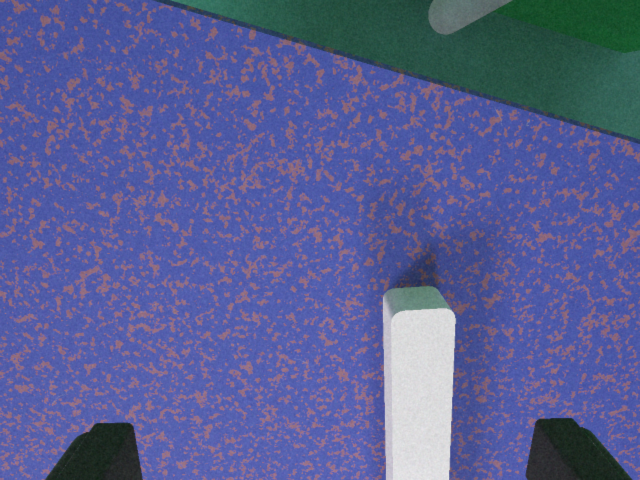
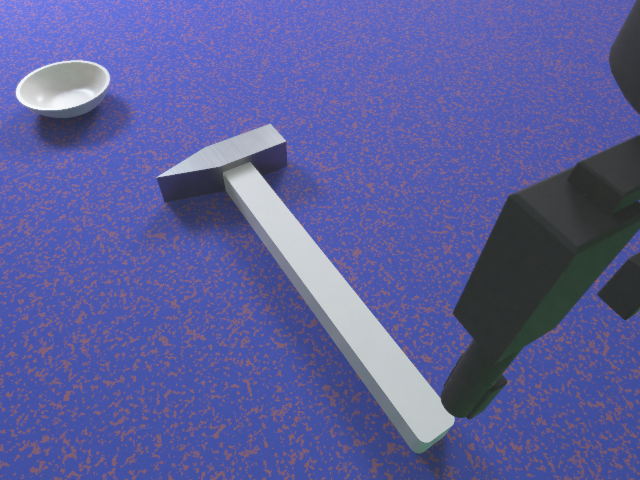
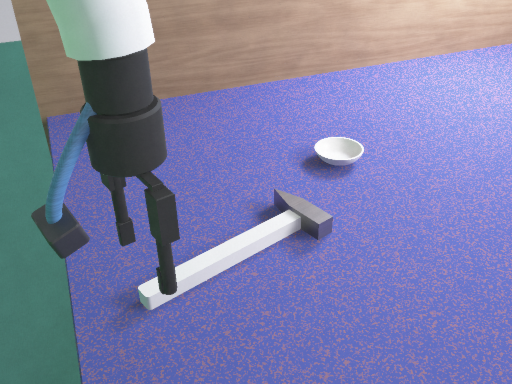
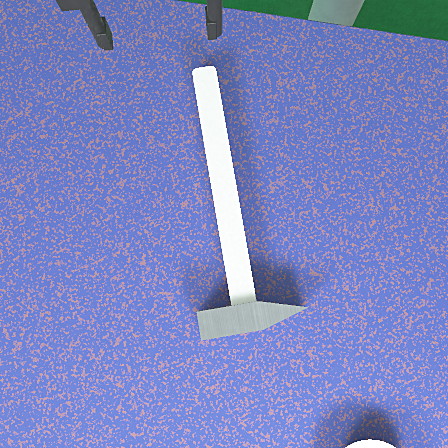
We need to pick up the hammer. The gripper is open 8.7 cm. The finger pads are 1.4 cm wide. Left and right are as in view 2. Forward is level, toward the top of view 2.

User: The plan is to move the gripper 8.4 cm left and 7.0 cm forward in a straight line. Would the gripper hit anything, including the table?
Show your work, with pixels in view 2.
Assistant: Path of the gripper's tip: [544, 347] to [352, 227]
Height above the table: 9.2 cm to 9.2 cm
Nothing is in the way.
Answer: No
